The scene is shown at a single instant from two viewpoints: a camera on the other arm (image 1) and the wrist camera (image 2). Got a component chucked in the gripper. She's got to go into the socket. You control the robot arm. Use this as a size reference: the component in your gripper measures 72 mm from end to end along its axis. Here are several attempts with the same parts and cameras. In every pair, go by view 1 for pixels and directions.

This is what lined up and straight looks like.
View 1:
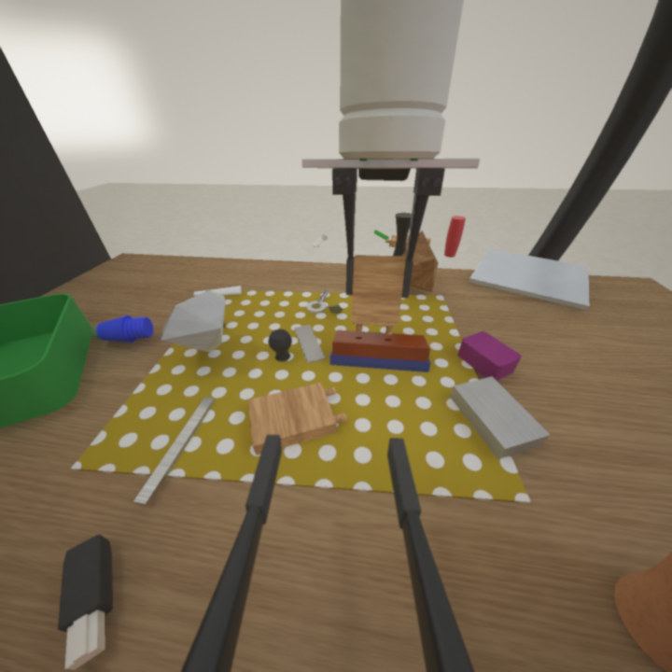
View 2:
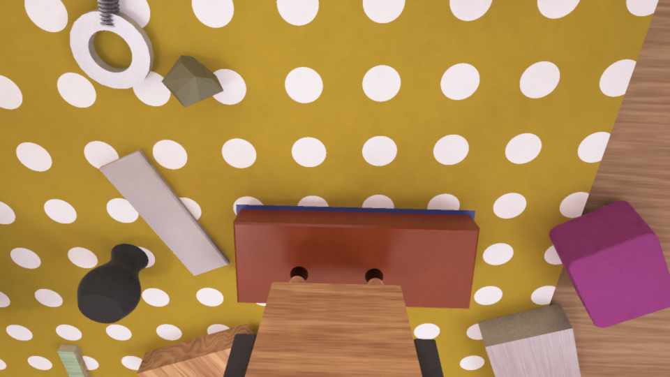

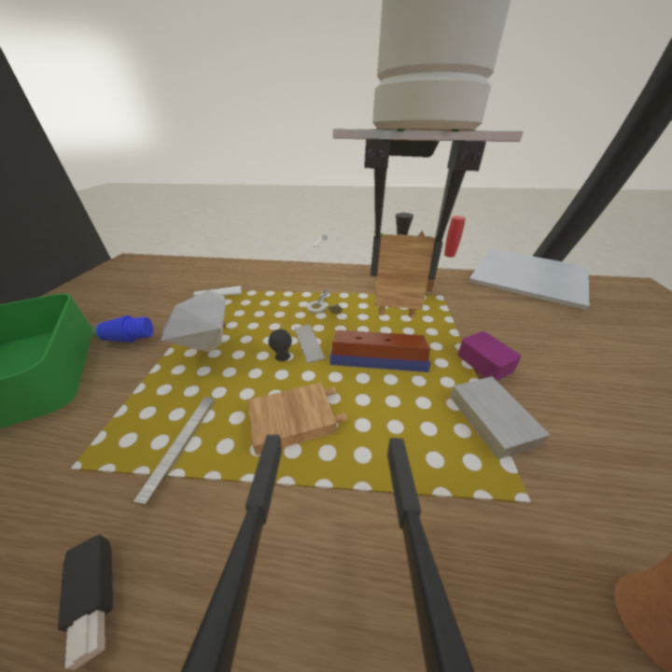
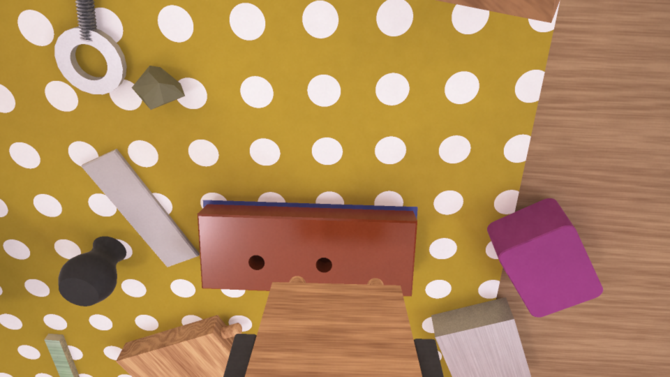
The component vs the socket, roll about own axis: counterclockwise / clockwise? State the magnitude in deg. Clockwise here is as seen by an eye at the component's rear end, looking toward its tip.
0°

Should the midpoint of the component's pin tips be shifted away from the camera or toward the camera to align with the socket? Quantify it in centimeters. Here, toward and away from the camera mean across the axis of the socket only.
toward, 0.5 cm

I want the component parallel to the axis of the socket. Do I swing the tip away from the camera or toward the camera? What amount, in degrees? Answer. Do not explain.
toward, 3°
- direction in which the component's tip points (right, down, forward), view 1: [-0.04, 0.91, 0.42]

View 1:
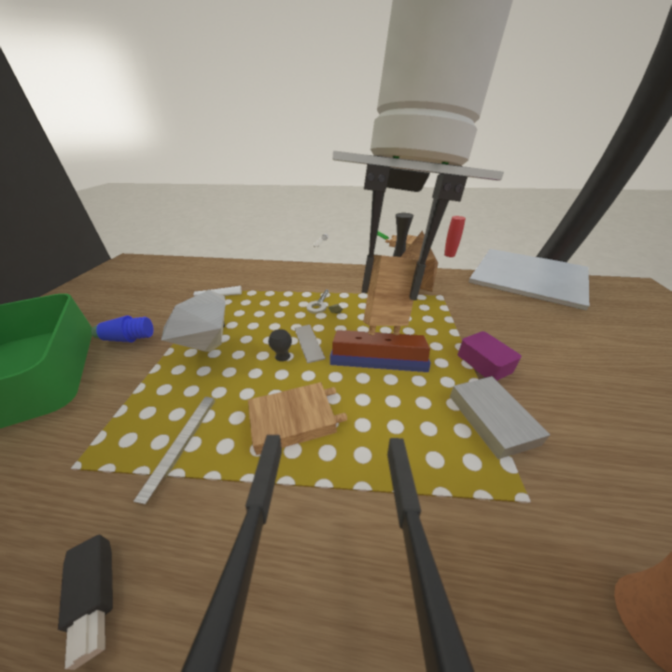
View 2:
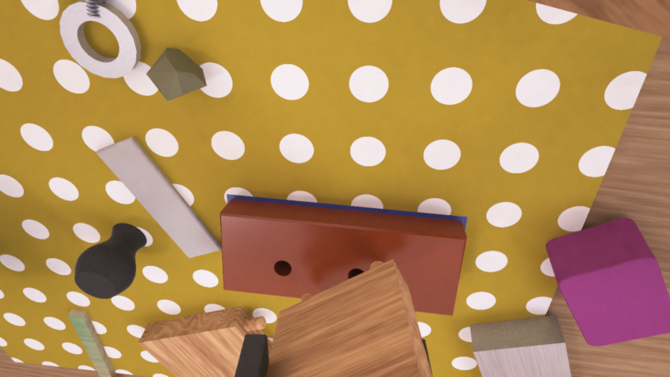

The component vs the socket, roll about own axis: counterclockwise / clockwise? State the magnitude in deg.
counterclockwise, 31°

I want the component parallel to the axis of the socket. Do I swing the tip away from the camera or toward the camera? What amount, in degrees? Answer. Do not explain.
away, 4°
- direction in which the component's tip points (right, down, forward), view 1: [-0.13, 0.94, 0.32]

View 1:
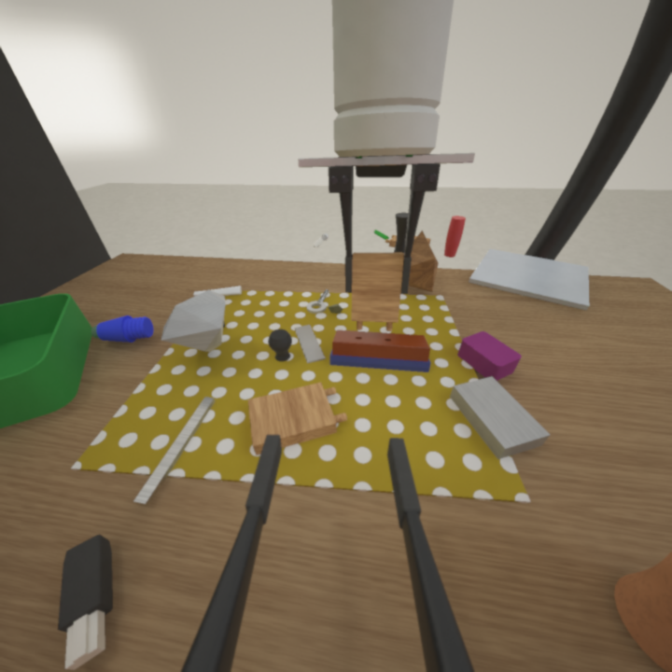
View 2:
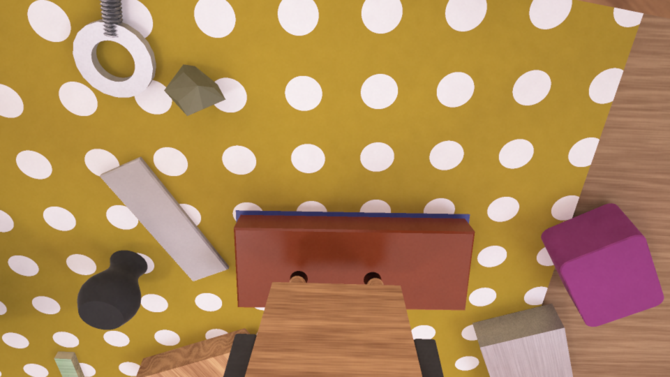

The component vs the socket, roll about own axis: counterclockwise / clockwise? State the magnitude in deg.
0°

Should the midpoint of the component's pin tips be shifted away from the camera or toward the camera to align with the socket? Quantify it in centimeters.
toward, 0.3 cm

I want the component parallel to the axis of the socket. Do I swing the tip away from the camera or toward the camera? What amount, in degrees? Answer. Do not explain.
0°
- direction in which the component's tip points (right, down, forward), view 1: [0.00, 0.93, 0.38]

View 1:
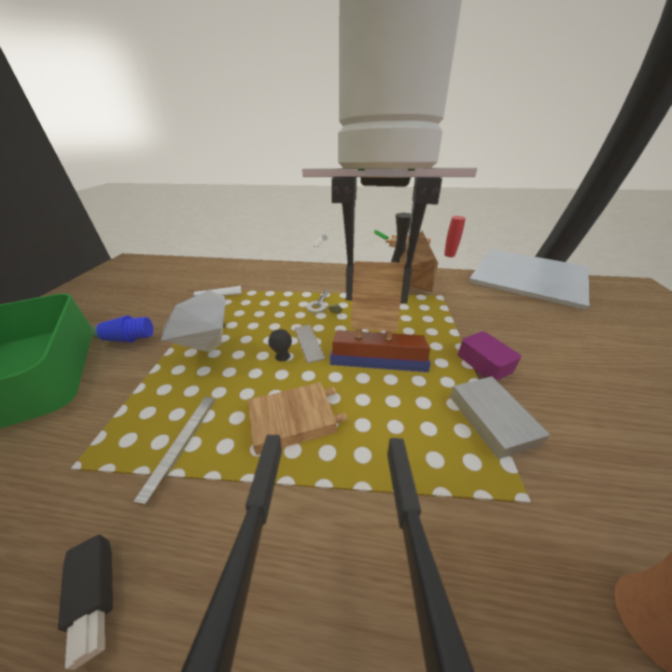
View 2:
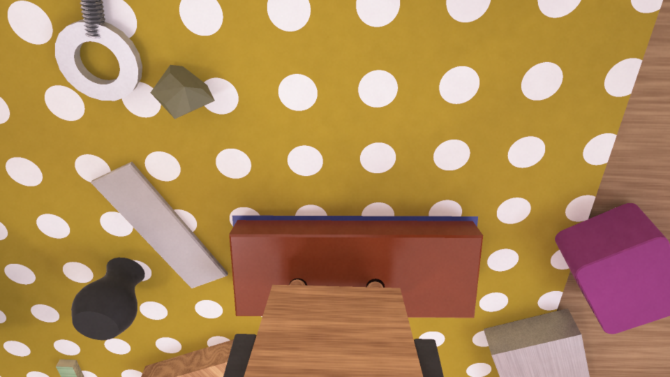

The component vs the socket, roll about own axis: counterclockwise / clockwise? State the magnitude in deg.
clockwise, 1°

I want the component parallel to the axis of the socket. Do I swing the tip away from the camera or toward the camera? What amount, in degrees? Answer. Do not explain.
away, 2°
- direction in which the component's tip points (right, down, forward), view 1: [-0.03, 0.94, 0.34]
